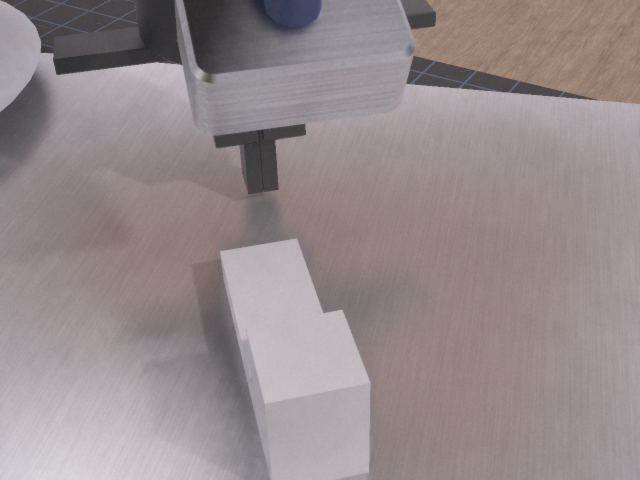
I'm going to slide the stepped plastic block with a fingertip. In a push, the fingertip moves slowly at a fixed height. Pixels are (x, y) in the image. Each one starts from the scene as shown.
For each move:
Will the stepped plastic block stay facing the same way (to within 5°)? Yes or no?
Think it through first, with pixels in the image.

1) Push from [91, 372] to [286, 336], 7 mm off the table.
Center of mass: [293, 361]
Looking along the push, its line passes 17 mm left of the center of mass.
Pushing on the left turns it clockwise.
Answer: No

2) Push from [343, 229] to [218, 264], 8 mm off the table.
Center of mass: [293, 361]
Looking along the push, its line passes 59 mm right of the center of mass.
Pushing on the right turns it counterclockwise.
Answer: No

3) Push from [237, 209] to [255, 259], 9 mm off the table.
Center of mass: [293, 361]
Looking along the push, its line passes 1 mm left of the center of mass.
That leaves almost no lever to turn it.
Answer: Yes
